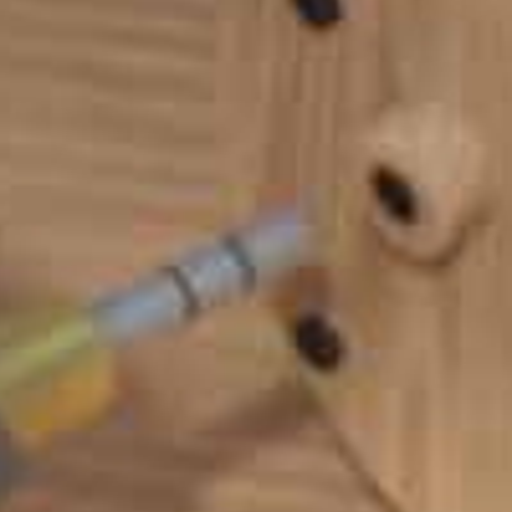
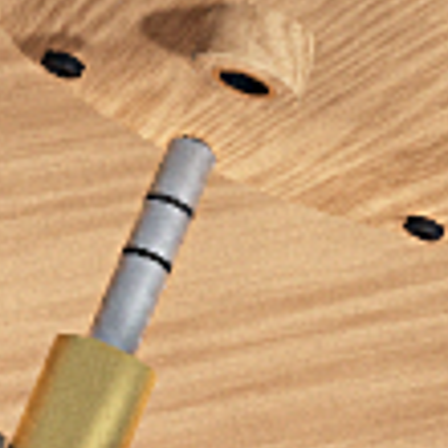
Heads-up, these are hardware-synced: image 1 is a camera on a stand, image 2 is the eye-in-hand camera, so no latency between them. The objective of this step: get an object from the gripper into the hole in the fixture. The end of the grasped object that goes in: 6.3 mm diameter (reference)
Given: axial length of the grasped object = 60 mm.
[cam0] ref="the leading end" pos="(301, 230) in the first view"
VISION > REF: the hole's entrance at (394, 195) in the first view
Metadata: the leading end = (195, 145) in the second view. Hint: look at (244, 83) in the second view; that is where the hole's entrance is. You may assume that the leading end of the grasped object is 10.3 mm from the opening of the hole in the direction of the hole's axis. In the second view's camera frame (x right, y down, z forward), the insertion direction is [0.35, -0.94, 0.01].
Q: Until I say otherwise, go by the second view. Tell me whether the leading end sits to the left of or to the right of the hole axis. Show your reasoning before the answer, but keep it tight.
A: Leading end at (195, 145), hole at (244, 83)
Gap along the axis ≈ 10.3 mm
Pushed straight in, it lands at (222, 73)
Its miss has a component of 23.4 px to the left
Scale that way ≈ 7.95 px/mm
Offset = 23.4 / 7.95 = 2.9 mm
Answer: Left
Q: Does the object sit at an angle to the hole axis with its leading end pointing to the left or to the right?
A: Right
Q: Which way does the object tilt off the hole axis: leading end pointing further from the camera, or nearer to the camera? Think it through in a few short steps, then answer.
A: If it were straight, the object would be seen about 72° from end-on
It's seen about 66° from end-on
Its rear end leans 72 - 66 = 6° nearer to the camera, so its leading end points further from the camera
Answer: Further
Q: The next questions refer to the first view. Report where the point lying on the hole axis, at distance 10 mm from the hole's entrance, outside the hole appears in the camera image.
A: (323, 245)
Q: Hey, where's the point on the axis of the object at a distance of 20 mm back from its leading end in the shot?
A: (150, 309)
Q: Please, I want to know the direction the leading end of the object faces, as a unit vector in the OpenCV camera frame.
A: [0.78, -0.45, 0.44]
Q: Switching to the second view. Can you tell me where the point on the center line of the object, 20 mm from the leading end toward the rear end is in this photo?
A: (136, 284)
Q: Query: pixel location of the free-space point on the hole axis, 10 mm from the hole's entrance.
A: (218, 152)
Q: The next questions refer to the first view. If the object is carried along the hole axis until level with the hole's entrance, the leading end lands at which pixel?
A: (374, 179)
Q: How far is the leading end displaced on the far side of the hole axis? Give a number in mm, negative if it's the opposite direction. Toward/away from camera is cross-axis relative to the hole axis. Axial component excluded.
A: 1.7
